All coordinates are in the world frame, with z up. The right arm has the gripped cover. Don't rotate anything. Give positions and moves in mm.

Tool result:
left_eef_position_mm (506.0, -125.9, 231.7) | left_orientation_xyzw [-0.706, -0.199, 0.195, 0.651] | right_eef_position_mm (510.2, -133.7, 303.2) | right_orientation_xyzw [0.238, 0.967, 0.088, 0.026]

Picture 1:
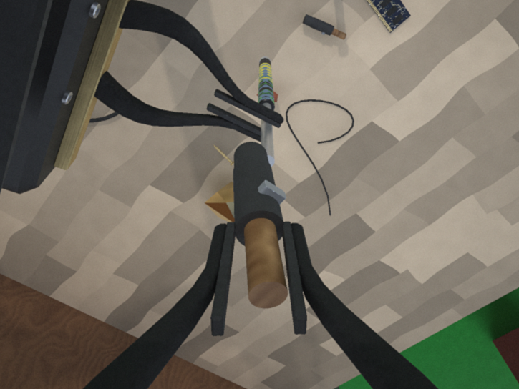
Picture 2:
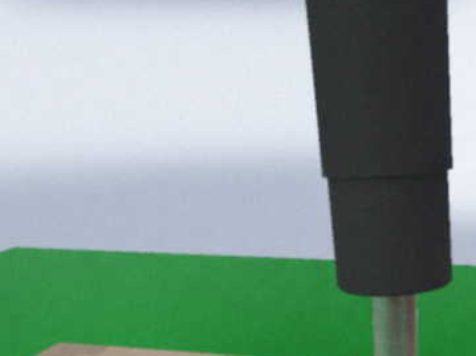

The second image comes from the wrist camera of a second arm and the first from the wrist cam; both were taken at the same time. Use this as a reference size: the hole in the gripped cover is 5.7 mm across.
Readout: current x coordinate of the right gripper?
510.2 mm

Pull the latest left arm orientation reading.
[-0.706, -0.199, 0.195, 0.651]

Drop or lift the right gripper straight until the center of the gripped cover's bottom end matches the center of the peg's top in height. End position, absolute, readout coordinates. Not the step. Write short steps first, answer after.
Now at (510.2, -133.7, 303.2)
Move by (0.0, 0.0, -2.1)
x: 510.2 + 0.0 = 510.2
y: -133.7 + 0.0 = -133.7
z: 303.2 - 2.1 = 301.1
Answer: (510.2, -133.7, 301.1)
